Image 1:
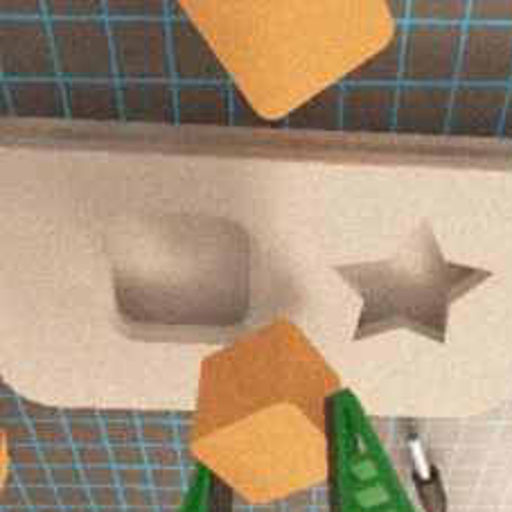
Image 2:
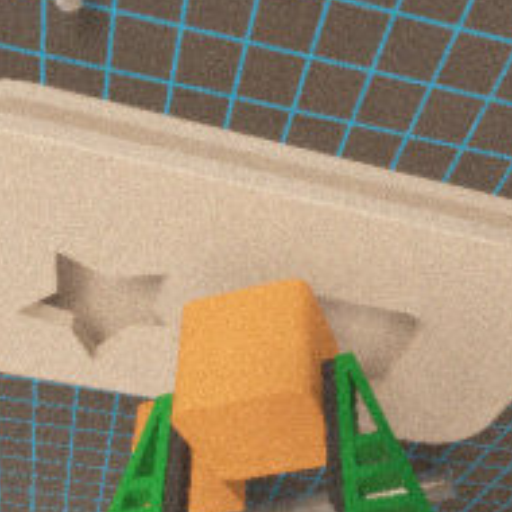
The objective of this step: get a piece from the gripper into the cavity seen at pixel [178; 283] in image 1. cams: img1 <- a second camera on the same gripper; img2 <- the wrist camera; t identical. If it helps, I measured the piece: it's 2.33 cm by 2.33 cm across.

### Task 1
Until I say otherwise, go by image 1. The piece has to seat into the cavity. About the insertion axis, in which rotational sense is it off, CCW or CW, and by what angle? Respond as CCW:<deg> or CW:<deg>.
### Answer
CCW:36
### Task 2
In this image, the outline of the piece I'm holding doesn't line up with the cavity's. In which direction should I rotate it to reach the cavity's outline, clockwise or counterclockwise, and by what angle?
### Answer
Clockwise, 36°.
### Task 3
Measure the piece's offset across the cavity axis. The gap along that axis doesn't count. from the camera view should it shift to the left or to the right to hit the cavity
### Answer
to the left
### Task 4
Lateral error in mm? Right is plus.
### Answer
21.1 mm
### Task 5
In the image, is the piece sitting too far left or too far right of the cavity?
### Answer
Right
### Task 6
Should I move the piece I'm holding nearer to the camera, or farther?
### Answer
I should move it nearer.
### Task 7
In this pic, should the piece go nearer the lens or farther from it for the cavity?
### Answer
Nearer
